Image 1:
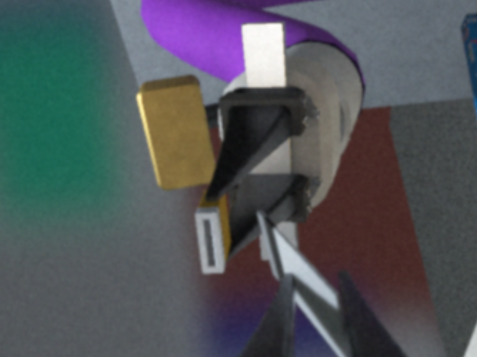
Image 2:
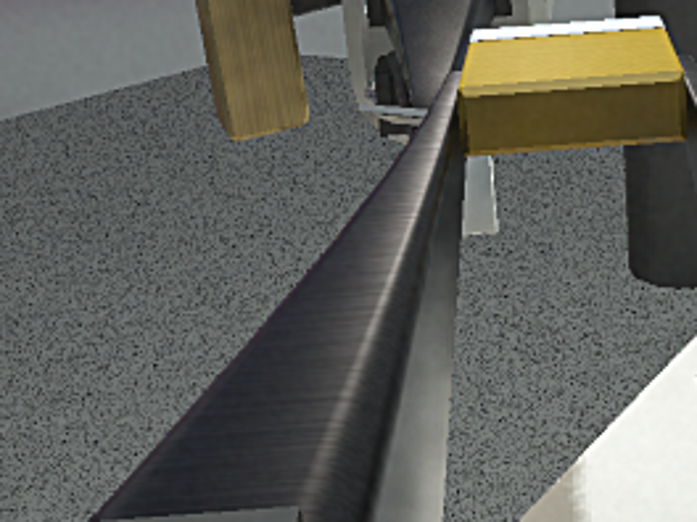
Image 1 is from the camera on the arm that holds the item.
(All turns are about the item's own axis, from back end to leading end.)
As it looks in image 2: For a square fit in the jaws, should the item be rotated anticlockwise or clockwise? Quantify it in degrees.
Anticlockwise, 9.2 degrees

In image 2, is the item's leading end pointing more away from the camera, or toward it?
Toward

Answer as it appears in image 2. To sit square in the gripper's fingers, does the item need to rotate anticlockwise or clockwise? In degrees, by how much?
Anticlockwise, 9.2 degrees

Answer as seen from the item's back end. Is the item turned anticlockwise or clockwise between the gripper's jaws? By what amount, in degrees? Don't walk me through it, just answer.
Anticlockwise, 9.2 degrees

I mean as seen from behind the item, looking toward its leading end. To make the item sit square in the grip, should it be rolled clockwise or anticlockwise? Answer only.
Clockwise

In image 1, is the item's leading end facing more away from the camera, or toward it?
Away
